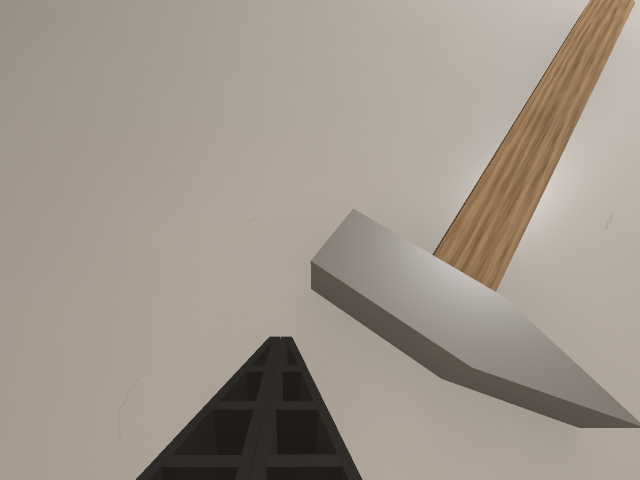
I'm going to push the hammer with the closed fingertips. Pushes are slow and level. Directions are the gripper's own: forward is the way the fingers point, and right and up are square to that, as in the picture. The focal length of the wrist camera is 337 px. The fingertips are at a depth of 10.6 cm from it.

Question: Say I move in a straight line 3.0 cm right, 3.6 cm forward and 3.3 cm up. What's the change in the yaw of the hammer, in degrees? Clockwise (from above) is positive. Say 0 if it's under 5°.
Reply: 28

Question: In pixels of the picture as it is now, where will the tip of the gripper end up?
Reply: (365, 219)

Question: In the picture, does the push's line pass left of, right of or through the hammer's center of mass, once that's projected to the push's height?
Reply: Left of it

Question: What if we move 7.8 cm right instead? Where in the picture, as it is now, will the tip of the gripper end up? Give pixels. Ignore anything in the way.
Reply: (527, 349)
